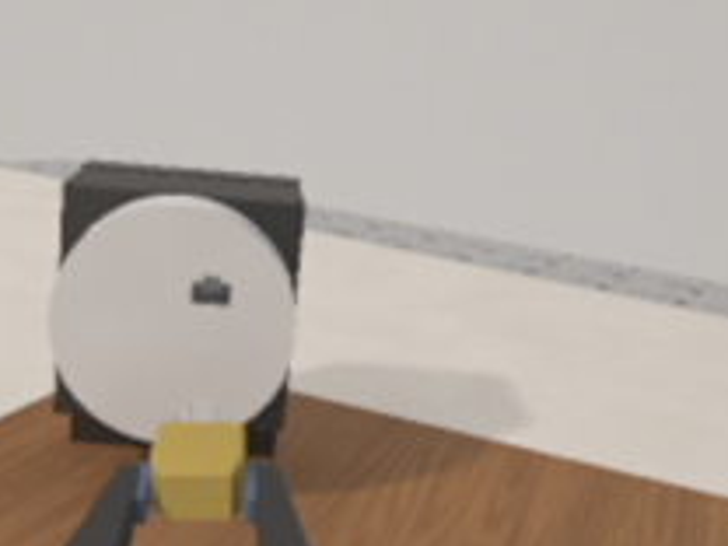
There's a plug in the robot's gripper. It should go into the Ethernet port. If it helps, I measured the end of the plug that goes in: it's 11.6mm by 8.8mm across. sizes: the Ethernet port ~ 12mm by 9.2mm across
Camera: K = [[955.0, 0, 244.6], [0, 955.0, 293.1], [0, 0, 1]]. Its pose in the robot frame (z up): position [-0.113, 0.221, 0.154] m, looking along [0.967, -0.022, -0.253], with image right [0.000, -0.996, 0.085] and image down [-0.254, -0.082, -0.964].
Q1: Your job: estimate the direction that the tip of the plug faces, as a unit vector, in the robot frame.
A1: [1.00, 0.00, 0.00]

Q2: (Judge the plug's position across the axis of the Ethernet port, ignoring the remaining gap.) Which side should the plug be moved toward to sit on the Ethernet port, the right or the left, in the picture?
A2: left

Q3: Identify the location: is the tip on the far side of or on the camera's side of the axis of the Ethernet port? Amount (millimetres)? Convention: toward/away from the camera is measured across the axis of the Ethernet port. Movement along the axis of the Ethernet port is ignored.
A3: Far side, 6.3 mm

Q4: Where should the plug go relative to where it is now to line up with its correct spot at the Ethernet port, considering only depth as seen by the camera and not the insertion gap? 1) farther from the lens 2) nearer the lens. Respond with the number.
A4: 2

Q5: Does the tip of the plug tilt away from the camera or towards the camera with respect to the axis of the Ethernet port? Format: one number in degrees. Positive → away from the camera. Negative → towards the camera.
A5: 0

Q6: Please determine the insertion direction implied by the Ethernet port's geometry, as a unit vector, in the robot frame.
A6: [1.00, 0.00, 0.00]

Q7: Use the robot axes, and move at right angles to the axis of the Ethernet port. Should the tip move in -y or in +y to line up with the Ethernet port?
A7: +y

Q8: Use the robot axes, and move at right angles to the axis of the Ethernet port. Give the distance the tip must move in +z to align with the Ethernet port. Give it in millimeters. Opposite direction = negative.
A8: 6.4

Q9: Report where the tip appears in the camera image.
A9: (204, 420)

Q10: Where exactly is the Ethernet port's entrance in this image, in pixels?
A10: (210, 293)

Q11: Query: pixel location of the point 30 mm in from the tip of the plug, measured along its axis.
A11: (197, 480)

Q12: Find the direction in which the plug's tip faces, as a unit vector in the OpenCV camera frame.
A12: [0.00, -0.25, 0.97]

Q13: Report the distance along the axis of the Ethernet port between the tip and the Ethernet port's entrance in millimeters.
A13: Can't tell exactly from nearly end-on: about 67 to 97 mm. A look from the side would help.

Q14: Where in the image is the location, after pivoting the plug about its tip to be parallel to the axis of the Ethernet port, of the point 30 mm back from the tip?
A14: (197, 480)

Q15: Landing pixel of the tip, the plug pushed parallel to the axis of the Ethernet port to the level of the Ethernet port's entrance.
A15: (215, 314)
